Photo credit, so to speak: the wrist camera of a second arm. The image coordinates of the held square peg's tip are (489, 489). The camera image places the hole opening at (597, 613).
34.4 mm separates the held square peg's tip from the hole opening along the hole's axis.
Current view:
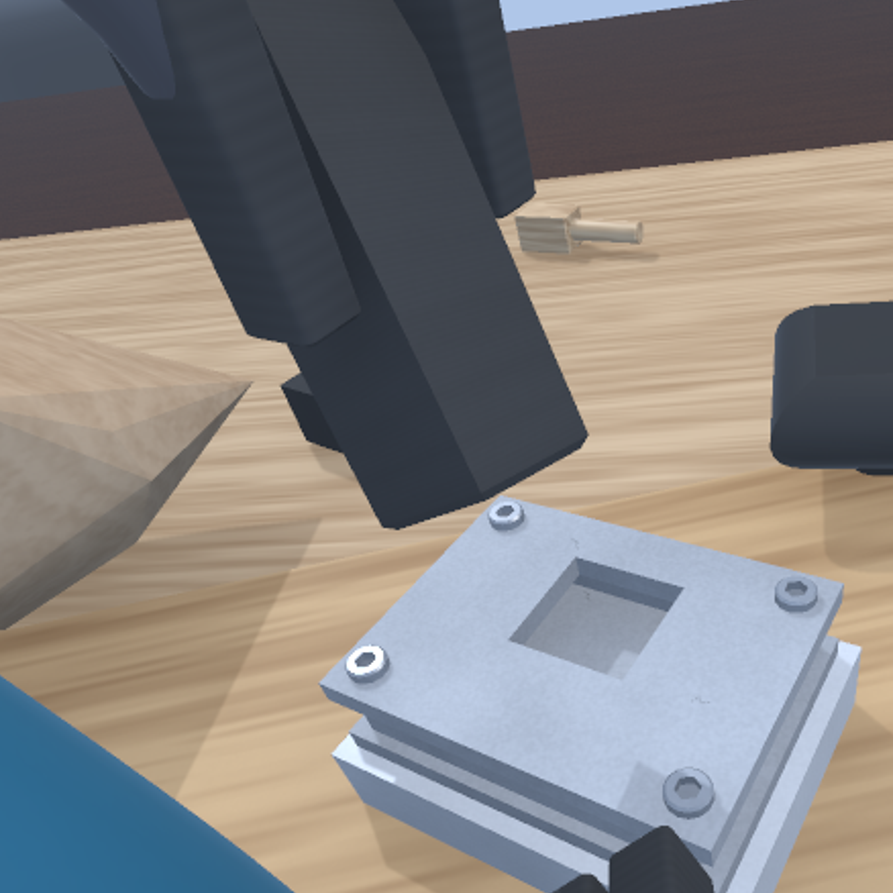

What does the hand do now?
Tilt the held square peg's top 10° right and 30° towards the camera, pivoting on its tip. Move the held square peg 9.5 mm right and 10.9 mm away from the camera. Then guide it straight in.
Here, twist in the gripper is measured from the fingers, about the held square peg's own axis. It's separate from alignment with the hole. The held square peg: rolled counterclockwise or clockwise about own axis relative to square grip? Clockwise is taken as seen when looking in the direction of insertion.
Counterclockwise
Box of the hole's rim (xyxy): [507, 557, 684, 680]
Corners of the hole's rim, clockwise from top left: (575, 557), (684, 587), (622, 680), (507, 640)
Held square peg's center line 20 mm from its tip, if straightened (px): (438, 320)
